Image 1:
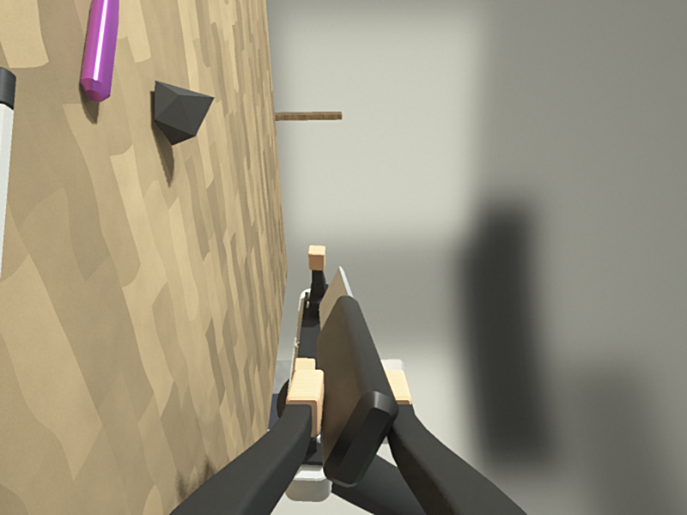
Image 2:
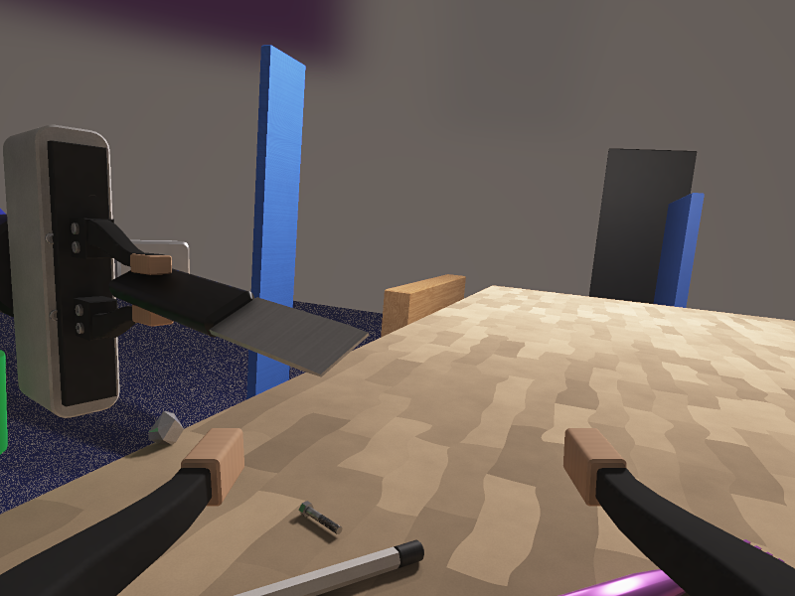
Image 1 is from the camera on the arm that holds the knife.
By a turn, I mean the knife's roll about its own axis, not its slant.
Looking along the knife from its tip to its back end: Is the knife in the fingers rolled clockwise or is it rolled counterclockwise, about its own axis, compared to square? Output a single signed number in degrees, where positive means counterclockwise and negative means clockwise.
27
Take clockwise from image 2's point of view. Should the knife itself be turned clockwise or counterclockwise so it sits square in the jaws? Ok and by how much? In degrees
Clockwise, 27°
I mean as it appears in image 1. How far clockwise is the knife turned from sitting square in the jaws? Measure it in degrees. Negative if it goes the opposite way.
27
